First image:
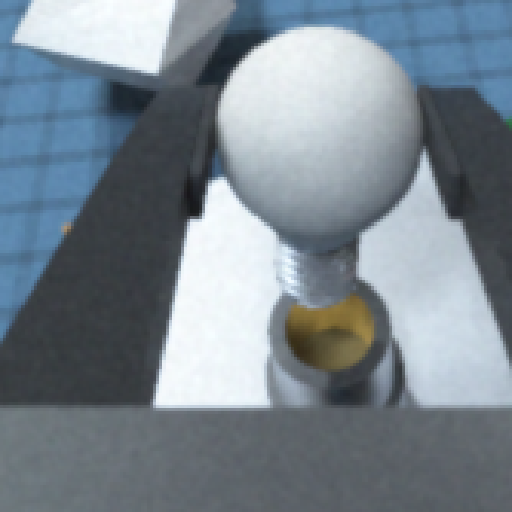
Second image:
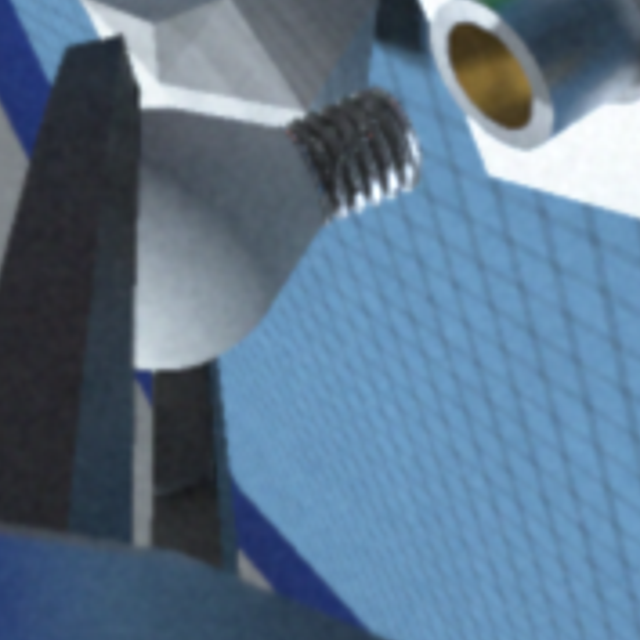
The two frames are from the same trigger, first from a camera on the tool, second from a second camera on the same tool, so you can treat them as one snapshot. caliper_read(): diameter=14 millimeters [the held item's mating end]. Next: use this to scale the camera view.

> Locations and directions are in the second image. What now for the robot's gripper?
Tilt the held item's tail end 9° toward the bottom of the picture and 3° toward the viewer, pivoting on its leading end. Move the held item 2.1 mm toward the viewer. Then slide it straight in.
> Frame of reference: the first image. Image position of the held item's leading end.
(316, 275)
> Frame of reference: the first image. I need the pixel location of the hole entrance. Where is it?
(329, 327)
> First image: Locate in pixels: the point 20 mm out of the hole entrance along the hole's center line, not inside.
(321, 262)
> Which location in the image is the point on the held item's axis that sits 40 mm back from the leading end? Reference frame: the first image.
(320, 91)
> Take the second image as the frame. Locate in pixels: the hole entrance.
(488, 76)
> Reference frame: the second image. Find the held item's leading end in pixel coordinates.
(395, 135)
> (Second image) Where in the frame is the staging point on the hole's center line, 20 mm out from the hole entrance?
(359, 158)
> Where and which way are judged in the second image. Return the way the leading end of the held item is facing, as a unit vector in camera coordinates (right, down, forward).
[0.91, -0.39, 0.13]
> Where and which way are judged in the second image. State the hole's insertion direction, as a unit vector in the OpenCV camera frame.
[0.84, -0.51, 0.20]
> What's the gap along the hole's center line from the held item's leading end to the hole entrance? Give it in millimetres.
13.6 mm
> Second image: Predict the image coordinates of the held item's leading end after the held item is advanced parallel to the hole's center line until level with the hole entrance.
(481, 80)
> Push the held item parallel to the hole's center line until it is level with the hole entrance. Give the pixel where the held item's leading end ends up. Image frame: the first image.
(321, 319)
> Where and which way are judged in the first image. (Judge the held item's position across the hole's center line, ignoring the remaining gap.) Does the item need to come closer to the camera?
Yes.
